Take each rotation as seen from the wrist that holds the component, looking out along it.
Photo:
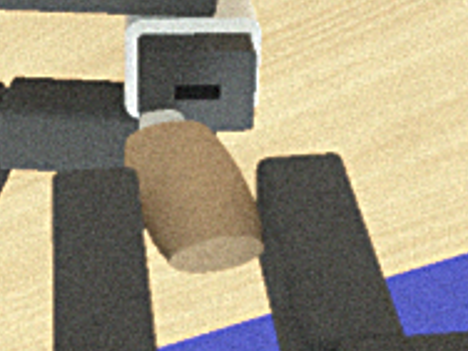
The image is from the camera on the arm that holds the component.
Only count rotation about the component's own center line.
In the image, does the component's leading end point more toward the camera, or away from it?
Away
